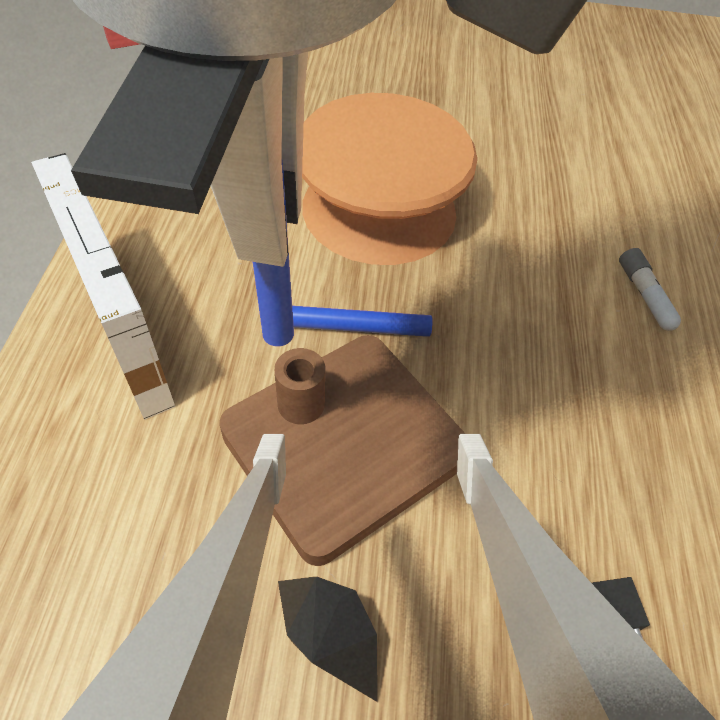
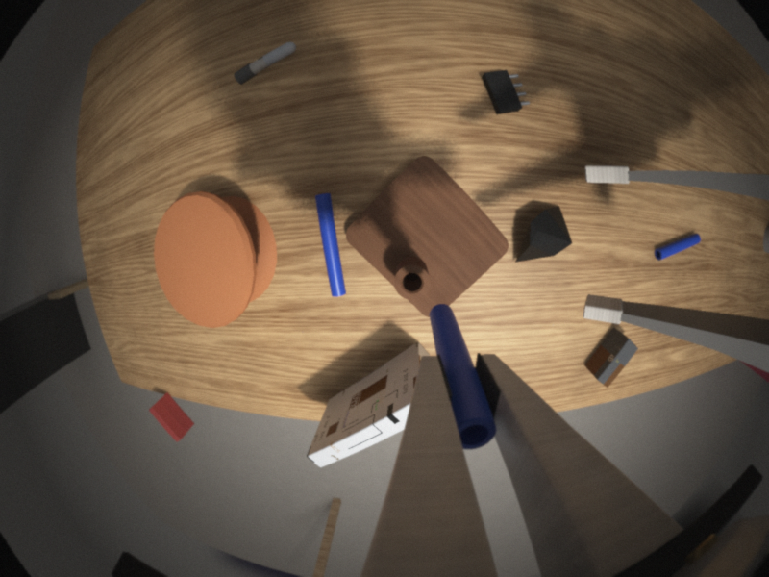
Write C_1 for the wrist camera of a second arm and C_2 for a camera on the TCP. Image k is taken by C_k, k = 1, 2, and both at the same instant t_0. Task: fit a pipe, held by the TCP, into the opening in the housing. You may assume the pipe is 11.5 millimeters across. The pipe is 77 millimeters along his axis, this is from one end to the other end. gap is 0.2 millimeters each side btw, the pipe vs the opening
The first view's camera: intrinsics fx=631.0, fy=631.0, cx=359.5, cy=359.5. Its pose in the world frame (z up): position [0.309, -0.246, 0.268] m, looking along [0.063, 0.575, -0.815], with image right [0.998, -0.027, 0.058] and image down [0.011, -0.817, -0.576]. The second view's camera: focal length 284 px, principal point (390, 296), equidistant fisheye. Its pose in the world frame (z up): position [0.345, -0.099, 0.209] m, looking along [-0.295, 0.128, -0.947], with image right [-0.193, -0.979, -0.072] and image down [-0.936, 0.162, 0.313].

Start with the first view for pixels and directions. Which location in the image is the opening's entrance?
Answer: (299, 368)

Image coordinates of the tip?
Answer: (278, 333)

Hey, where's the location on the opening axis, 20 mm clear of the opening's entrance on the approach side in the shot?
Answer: (299, 340)

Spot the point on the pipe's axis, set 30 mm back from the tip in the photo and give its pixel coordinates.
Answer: (272, 279)

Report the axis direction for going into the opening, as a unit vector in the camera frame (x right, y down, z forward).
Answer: [-0.06, 0.58, 0.82]

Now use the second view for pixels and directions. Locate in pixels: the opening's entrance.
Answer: (412, 282)

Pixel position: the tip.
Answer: (441, 315)

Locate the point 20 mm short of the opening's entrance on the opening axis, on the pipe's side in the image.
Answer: (412, 292)

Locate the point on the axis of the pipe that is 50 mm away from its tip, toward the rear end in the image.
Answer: (458, 374)

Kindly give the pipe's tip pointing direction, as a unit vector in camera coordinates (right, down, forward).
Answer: [0.05, -0.32, 0.95]

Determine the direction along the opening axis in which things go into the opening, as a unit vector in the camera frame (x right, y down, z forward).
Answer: [0.07, -0.31, 0.95]

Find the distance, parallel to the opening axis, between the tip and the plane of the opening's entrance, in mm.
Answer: 41 mm

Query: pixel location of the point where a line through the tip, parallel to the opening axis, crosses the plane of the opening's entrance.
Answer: (434, 289)

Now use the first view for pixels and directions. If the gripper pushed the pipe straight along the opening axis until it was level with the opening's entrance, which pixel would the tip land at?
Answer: (283, 393)

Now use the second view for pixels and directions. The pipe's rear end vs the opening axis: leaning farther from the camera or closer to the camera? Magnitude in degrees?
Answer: farther, 1°

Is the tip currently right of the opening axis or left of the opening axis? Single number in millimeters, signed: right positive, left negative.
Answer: +13

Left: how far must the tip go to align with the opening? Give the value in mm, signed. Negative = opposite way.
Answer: +13

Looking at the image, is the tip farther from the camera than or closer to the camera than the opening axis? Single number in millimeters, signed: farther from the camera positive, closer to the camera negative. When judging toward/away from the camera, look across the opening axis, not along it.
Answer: +6

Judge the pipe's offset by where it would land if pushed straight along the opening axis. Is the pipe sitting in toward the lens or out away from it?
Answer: out

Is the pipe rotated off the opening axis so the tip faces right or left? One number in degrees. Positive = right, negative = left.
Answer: -1

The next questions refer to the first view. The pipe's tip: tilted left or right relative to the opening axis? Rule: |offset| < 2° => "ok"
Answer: ok

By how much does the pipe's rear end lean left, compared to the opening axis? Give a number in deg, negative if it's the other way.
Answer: +1
